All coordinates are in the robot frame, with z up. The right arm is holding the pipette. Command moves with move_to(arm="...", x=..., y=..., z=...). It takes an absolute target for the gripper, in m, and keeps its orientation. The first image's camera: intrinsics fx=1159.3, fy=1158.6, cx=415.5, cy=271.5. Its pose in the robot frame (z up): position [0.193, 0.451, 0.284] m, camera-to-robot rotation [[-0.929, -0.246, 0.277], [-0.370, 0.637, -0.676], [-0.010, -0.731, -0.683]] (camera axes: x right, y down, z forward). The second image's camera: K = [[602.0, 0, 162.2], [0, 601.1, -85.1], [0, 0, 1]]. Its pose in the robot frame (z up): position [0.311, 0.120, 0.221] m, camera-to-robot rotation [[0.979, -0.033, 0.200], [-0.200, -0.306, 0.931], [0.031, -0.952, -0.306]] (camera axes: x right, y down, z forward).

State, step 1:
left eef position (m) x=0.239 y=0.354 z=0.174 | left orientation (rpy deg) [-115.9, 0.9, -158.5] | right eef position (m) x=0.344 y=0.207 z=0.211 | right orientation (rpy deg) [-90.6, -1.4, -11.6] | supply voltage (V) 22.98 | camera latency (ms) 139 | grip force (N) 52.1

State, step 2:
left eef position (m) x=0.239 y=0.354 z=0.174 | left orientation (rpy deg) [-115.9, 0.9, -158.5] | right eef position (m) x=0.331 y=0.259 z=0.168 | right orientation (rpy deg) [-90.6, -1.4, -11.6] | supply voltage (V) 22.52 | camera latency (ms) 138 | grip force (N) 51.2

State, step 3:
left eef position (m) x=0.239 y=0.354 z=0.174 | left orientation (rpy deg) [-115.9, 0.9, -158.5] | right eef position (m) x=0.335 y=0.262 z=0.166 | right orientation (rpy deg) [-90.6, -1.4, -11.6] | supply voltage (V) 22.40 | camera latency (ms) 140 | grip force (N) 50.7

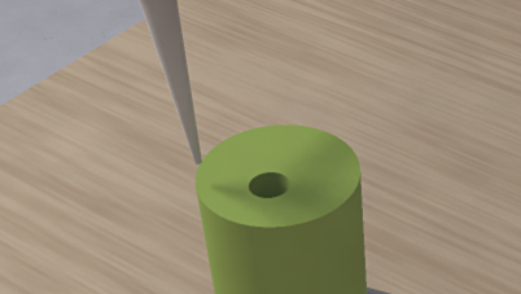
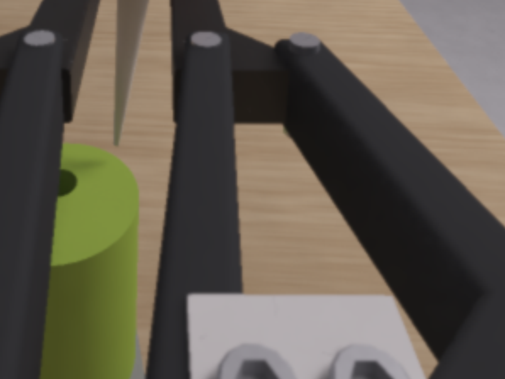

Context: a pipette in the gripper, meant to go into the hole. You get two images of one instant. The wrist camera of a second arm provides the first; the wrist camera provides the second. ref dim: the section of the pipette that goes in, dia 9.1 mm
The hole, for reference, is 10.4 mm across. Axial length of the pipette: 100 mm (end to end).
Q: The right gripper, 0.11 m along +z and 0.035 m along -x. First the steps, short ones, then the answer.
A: Now at x=0.335 y=0.262 z=0.166
Move by x=-0.035 y=0.000 z=0.110
x: 0.335 - 0.035 = 0.300
y: 0.262 + 0.000 = 0.262
z: 0.166 + 0.110 = 0.276
Answer: move_to(arm="right", x=0.300, y=0.262, z=0.276)
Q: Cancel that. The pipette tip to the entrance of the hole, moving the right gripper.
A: move_to(arm="right", x=0.319, y=0.257, z=0.160)
